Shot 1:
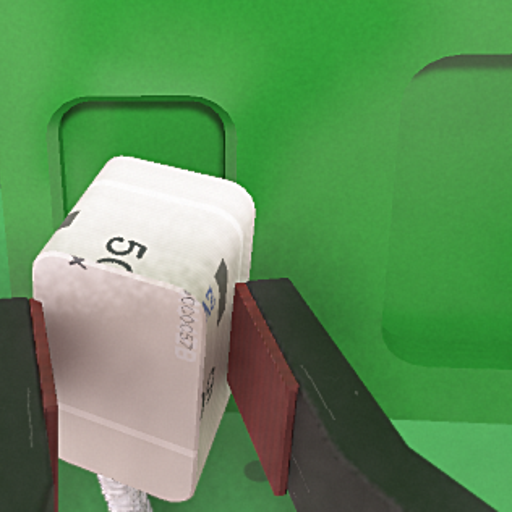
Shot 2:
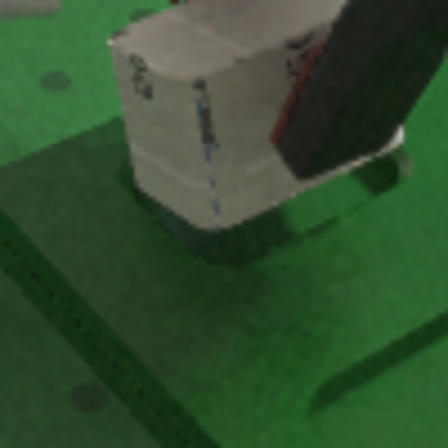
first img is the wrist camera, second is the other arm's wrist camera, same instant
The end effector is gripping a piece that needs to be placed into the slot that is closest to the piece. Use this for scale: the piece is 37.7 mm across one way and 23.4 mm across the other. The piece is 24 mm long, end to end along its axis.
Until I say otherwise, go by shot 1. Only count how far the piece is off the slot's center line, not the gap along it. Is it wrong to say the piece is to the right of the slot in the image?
No
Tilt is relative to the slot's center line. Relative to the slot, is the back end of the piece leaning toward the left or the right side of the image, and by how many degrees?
Toward the left side, 18 degrees
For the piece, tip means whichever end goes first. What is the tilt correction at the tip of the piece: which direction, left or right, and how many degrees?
Left, 18°
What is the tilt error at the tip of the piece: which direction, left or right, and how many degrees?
Right, 18°
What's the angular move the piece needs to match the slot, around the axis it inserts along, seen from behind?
4 degrees counterclockwise
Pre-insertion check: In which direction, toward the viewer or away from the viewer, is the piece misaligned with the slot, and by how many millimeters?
Away from the viewer, 4 mm
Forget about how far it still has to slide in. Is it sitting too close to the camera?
No
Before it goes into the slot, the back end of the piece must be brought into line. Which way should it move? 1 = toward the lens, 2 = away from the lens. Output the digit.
1
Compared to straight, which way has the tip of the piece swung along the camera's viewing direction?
Toward the camera
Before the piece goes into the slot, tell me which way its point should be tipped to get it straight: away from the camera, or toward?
Away
